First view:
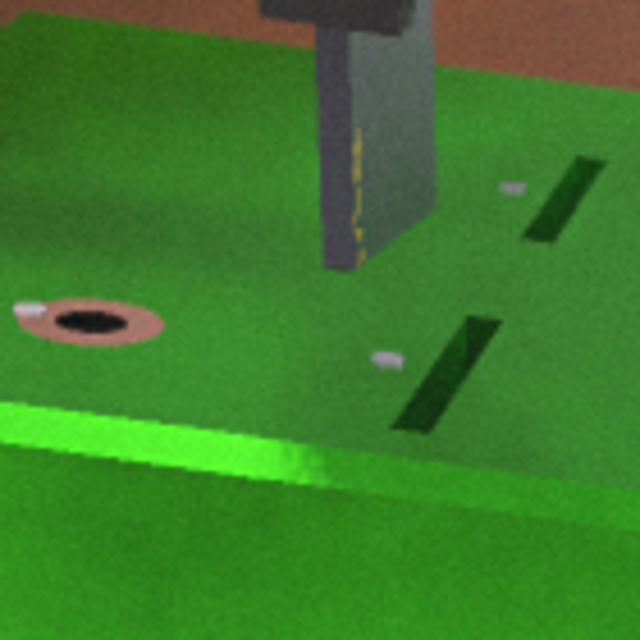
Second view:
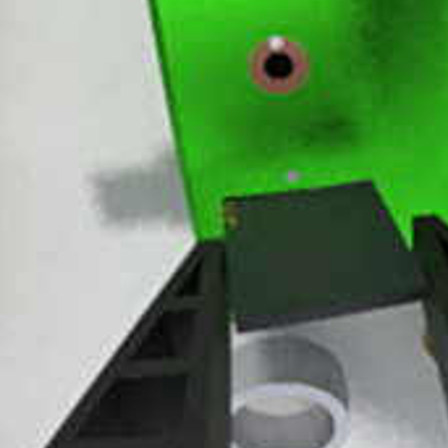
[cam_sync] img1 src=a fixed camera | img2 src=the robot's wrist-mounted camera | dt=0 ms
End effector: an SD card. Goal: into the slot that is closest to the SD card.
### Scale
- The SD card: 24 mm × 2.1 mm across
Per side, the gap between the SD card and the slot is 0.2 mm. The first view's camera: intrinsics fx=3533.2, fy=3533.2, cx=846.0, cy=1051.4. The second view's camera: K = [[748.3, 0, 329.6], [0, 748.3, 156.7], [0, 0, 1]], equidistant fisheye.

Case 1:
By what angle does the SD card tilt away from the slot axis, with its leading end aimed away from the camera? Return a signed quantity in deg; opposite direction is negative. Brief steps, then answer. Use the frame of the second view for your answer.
Leading end at (297, 196)
30 mm back along its center line: (331, 302)
If it were straight, that would be at (307, 324)
The difference has a component of 18.2 px toward the camera
At about 6.09 px/mm, that's 18.2 / 6.09 = 3.0 mm
Its tail end leans asin(3.0 / 30) = 6° that way, so its leading end points away from the camera
=> +6
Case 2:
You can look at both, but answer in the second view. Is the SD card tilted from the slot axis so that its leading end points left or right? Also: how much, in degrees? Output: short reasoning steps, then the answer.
Leading end at (297, 196)
30 mm back along its center line: (331, 302)
If it were straight, that would be at (307, 324)
The difference has a component of 25.2 px right
At about 8.15 px/mm, that's 25.2 / 8.15 = 3.1 mm
Its tail end leans asin(3.1 / 30) = 6° that way, so its leading end points left
=> left, 6°
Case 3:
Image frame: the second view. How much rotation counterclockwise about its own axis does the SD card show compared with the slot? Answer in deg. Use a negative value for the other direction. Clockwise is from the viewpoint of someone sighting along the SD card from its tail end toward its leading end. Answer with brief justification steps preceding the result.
Across its leading end, its midline runs from (221, 208) to (372, 183)
Matched to the slot, that would run from (221, 208) to (372, 183)
So it's rolled about 0°
=> 0
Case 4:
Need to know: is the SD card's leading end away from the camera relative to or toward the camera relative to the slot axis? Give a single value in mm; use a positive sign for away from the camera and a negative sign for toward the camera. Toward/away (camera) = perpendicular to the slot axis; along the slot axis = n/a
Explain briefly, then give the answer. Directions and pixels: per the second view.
The second view: leading end at (297, 196), slot at (294, 196)
The first view: leading end at (382, 239), slot at (449, 371)
Let g be the gap along the axis, d the offset away from the second view's camera, and s the offset to the right in the second view
s ≈ 0.4 mm
In the second view it looks 0.0 mm out along the axis: 0.53 g + 0.85 d = 0.0
In the first view it looks 8.0 mm out along the axis: 0.95 g - 0.07 d + 0.31 s = 8.0
Solving: g = 7.9 mm, d = -4.9 mm
=> -4.9
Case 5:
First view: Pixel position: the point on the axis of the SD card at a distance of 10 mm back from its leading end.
(378, 79)
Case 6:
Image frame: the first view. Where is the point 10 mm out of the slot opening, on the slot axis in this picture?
(457, 220)
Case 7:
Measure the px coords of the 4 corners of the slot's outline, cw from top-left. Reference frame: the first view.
(467, 315), (504, 320), (429, 434), (389, 428)
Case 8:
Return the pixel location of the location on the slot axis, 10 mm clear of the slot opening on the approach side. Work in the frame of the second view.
(297, 229)
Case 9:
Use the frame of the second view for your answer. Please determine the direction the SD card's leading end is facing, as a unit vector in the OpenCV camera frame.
[-0.18, -0.39, 0.91]
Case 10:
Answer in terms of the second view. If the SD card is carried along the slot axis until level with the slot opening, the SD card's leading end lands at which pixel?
(295, 170)
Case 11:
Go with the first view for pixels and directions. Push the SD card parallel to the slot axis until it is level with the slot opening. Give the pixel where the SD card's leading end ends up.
(377, 358)
